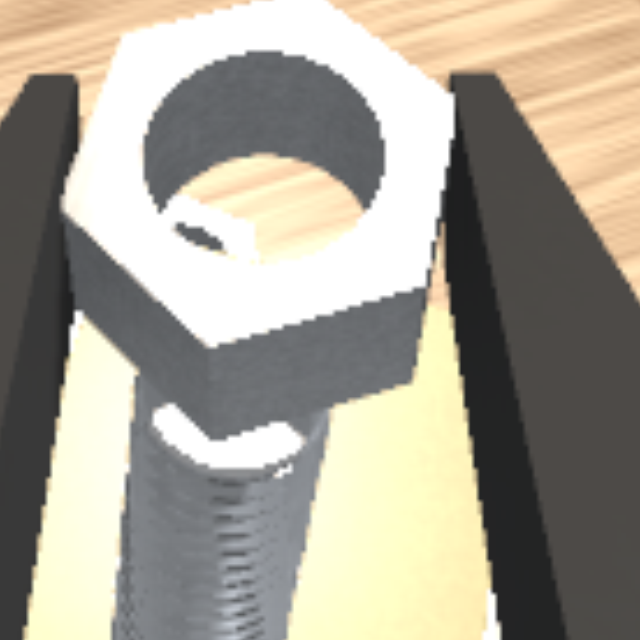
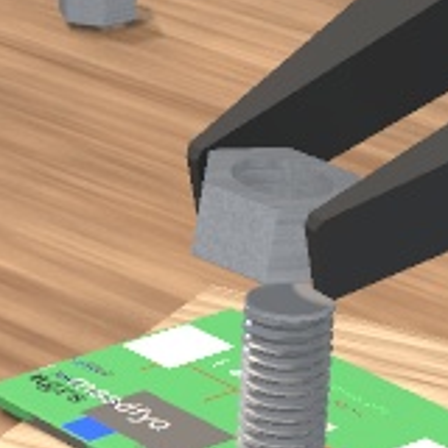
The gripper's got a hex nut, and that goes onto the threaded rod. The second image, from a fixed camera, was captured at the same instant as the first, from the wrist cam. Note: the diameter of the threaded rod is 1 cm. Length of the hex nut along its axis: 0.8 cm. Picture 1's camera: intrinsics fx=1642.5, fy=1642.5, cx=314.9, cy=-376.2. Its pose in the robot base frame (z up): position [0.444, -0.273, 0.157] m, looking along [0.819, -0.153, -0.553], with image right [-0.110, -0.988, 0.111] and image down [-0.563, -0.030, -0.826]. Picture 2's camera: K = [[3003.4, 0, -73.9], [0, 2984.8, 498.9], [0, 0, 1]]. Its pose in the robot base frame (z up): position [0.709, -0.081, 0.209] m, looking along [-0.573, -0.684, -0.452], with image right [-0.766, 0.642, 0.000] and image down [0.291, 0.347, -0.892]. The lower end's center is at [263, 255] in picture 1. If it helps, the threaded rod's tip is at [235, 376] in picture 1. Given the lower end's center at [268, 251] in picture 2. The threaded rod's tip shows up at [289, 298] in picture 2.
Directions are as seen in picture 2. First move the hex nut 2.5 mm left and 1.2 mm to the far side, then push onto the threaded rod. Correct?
No. That move goes the wrong way. Swing the hex nut's upper end 7 deg left, pivoting on its lower end. Move the hex nut 2.5 mm right and 1.2 mm to the far side. Then push it straight on.

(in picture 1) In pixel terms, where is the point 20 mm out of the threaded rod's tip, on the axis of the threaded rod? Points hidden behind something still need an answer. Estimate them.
[276, 100]

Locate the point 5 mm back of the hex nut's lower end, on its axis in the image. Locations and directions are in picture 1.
[263, 195]

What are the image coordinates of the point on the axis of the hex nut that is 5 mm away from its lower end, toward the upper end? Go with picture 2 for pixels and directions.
[276, 208]

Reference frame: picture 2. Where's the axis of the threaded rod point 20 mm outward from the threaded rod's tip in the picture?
[300, 122]

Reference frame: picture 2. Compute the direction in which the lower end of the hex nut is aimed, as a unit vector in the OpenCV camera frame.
[-0.12, 0.87, 0.48]

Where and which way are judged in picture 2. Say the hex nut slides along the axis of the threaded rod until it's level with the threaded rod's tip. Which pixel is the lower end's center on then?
[265, 301]

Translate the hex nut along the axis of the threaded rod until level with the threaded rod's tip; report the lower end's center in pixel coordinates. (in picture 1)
[252, 326]

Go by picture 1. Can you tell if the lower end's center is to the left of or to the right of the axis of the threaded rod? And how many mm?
0.5 mm right

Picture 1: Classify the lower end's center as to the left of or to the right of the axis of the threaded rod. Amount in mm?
0.5 mm right

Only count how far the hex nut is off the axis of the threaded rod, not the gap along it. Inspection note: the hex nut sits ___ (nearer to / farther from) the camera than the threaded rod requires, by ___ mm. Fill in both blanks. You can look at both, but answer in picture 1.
Farther from, 2.7 mm

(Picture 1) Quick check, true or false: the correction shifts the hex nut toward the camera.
True

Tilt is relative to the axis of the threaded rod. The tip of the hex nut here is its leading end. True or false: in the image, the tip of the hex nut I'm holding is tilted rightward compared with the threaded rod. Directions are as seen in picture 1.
True

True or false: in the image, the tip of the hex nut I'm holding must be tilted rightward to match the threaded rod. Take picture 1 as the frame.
False
